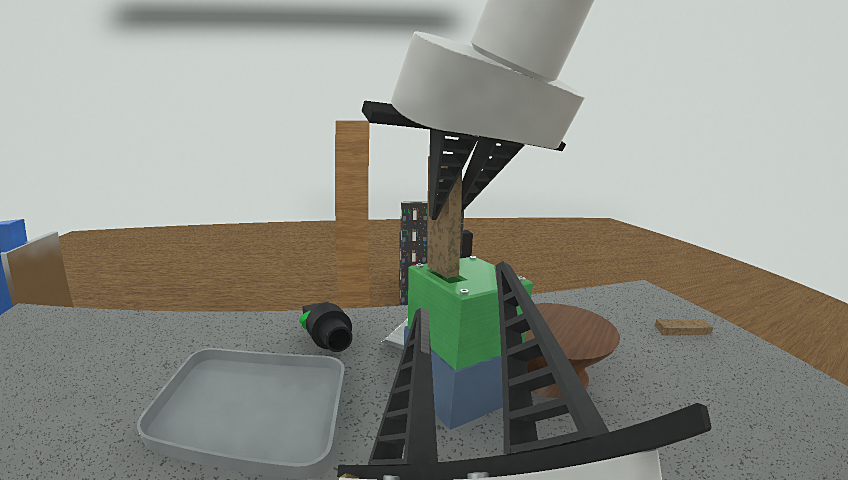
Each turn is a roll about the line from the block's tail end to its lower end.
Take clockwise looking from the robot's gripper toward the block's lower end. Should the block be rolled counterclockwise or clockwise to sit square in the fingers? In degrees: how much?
0°
